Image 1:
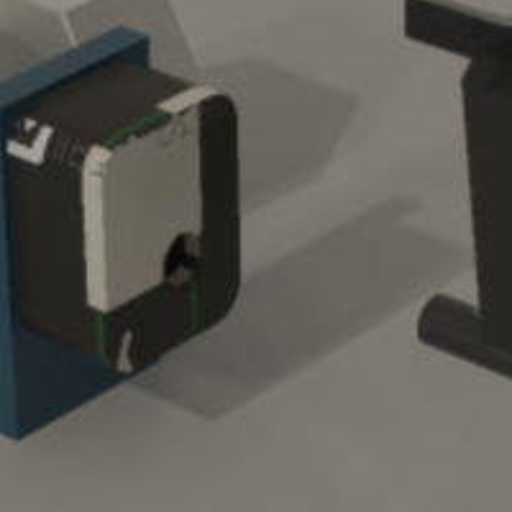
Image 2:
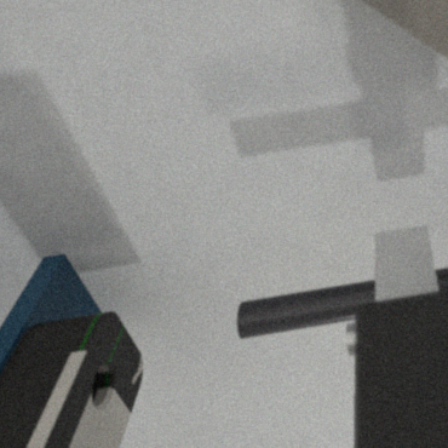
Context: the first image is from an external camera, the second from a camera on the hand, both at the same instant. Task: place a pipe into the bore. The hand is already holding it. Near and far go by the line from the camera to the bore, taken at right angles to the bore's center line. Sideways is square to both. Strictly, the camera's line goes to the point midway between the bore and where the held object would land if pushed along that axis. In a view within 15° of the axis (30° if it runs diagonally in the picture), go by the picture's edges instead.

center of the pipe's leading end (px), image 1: (434, 318)
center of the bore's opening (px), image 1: (185, 260)
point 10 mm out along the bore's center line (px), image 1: (240, 283)
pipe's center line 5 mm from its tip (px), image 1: (464, 330)
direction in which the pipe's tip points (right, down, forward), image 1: [-0.69, -0.32, 0.66]
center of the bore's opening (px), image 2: (104, 384)
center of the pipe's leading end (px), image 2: (242, 319)
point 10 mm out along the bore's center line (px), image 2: (149, 376)
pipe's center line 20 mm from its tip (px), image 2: (332, 304)
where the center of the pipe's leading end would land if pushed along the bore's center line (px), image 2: (87, 345)
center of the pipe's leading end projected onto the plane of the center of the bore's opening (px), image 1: (242, 242)
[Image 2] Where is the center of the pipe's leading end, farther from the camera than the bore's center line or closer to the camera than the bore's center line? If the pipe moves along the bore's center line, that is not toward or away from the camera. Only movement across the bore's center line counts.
closer
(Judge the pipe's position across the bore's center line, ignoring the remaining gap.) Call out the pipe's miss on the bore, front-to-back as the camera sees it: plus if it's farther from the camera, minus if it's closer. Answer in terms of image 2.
-8.7 mm
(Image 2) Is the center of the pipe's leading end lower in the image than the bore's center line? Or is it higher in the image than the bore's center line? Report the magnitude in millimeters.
7.8 mm higher
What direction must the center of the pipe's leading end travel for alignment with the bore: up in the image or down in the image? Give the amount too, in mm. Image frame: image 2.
7.8 mm down
